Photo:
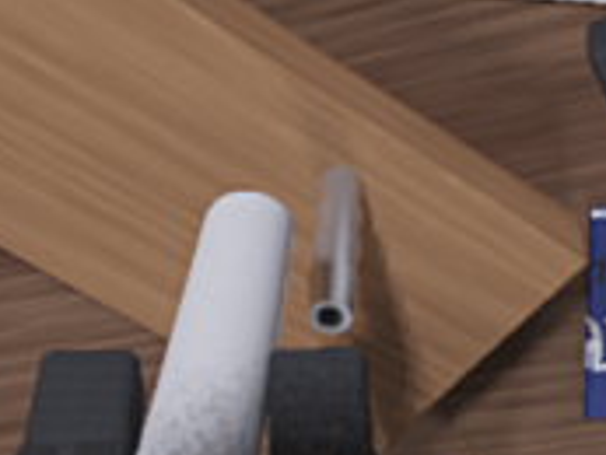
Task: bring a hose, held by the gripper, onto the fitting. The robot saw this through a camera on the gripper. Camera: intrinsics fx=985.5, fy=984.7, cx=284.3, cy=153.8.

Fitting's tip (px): (330, 317)
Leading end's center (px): (249, 228)
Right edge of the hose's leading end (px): (294, 234)
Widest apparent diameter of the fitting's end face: 43 px
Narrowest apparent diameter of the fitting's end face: 33 px
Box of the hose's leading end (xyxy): [205, 190, 294, 264]
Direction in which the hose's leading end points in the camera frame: [0.10, -0.51, 0.85]
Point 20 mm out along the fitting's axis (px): (318, 450)
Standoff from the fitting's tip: 4.2 mm
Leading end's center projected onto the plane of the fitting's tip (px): (254, 205)
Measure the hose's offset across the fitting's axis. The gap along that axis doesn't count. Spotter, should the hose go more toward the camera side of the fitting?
No
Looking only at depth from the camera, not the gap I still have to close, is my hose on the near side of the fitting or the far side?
It's on the near side.
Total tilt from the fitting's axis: 0°
